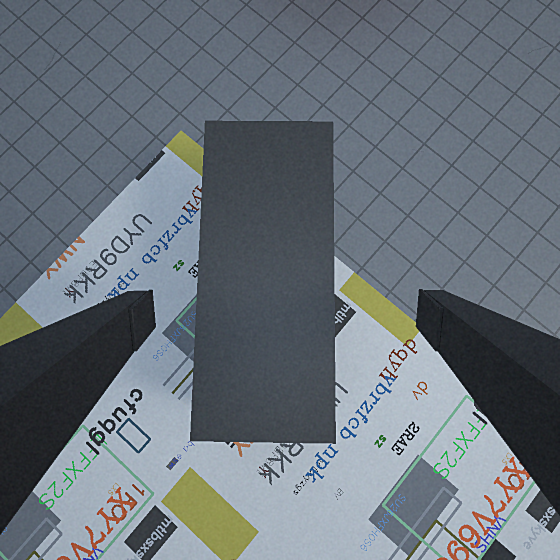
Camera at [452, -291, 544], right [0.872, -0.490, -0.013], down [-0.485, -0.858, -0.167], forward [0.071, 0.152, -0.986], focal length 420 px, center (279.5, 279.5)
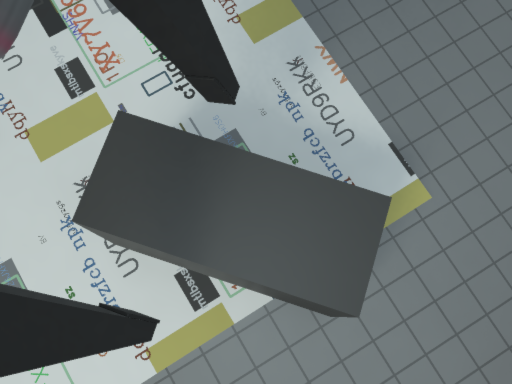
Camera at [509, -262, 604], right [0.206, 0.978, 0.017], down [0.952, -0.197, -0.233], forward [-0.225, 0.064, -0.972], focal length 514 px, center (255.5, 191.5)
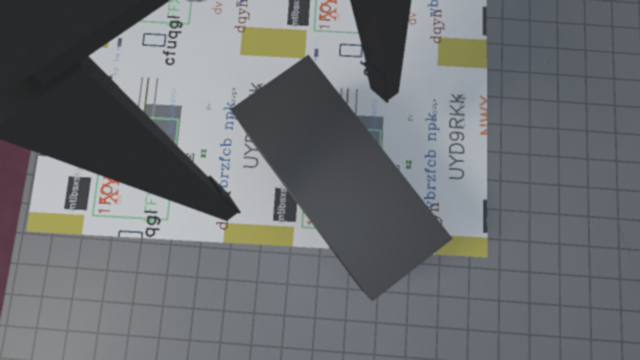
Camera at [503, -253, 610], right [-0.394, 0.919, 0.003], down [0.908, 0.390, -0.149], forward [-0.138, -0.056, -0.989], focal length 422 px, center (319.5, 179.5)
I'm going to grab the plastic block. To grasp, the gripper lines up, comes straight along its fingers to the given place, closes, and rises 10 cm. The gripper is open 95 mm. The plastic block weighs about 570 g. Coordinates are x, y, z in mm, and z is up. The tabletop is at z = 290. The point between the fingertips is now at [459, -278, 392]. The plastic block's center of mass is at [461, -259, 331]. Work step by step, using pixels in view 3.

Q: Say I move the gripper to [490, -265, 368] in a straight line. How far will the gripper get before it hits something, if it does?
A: Path of the gripper's tip: [308, 148] to [309, 215]
Height above the table: 102 mm to 78 mm
After 33 mm, a finger hits the plastic block at [368, 143].
Answer: About 33 mm
